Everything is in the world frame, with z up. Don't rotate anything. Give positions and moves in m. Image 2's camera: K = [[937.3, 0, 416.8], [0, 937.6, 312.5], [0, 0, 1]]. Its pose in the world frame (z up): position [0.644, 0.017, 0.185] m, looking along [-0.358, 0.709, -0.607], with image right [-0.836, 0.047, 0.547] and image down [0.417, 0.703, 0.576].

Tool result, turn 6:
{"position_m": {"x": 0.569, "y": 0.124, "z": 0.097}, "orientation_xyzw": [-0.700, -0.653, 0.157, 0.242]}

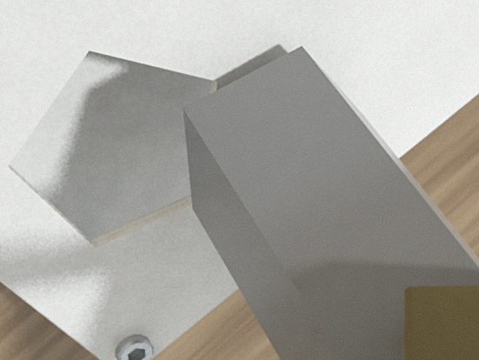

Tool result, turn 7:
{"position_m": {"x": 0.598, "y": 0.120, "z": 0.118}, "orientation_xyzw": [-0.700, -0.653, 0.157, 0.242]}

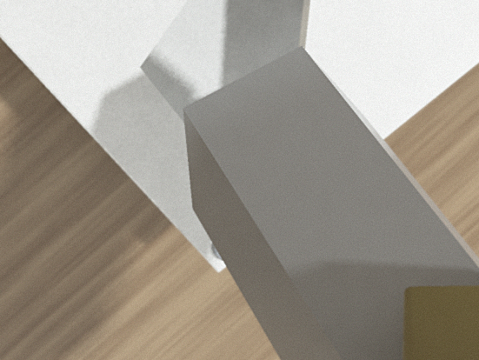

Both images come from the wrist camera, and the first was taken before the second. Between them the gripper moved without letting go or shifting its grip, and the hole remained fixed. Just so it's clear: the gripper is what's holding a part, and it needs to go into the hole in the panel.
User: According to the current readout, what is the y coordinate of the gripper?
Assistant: 0.120 m

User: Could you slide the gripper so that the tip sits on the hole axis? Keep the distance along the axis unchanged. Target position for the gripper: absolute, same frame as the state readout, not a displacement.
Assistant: {"x": 0.593, "y": 0.118, "z": 0.118}

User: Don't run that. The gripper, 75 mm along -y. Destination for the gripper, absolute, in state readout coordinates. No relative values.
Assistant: {"x": 0.598, "y": 0.045, "z": 0.118}

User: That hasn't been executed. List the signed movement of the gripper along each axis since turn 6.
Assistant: {"x": 0.029, "y": -0.004, "z": 0.021}
